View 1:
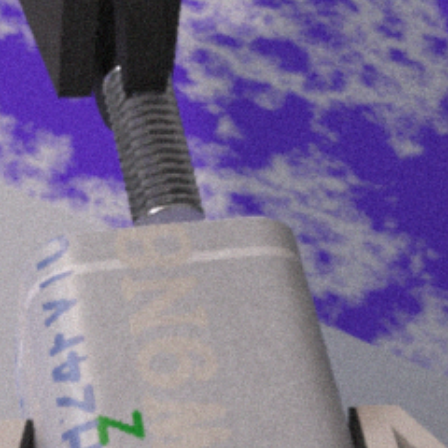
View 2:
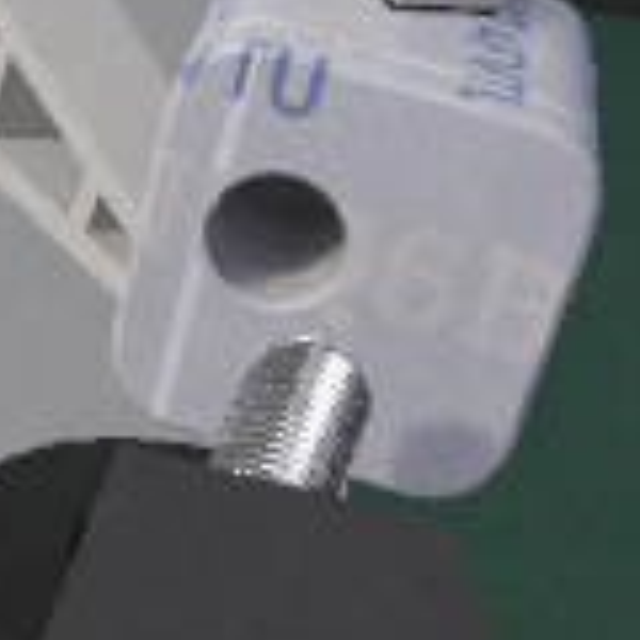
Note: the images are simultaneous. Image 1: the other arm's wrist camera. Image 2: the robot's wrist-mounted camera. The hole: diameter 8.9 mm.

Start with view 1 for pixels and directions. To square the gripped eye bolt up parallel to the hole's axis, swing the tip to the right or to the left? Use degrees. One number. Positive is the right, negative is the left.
-0.8
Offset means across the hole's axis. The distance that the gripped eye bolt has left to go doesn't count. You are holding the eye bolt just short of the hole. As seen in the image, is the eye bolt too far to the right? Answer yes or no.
Yes
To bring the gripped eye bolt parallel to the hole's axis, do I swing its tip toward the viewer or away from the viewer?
Toward
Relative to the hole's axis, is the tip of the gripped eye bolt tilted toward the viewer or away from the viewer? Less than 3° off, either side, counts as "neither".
Away
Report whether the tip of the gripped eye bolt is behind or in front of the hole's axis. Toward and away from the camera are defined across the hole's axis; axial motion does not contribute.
Behind
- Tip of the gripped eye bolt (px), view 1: (170, 225)
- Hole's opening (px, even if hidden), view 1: (142, 272)
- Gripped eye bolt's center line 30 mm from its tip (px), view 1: (119, 4)
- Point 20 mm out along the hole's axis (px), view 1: (111, 119)
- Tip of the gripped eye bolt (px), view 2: (310, 393)
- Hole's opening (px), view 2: (275, 242)
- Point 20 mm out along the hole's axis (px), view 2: (232, 387)
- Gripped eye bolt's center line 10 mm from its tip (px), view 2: (276, 462)
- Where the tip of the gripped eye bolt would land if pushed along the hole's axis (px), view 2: (324, 332)
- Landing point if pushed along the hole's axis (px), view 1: (185, 292)
